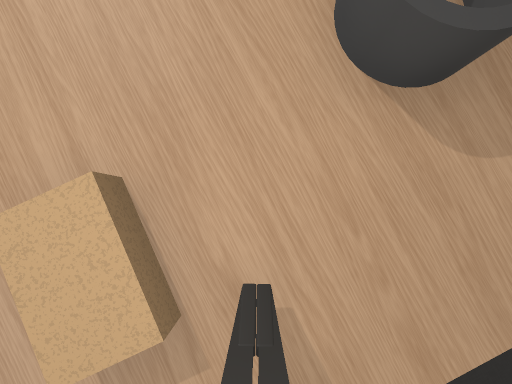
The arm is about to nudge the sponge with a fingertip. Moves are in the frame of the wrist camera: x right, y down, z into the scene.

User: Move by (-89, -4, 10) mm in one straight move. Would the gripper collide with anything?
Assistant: Yes

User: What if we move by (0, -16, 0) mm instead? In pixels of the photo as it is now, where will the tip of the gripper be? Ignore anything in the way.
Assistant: (256, 258)
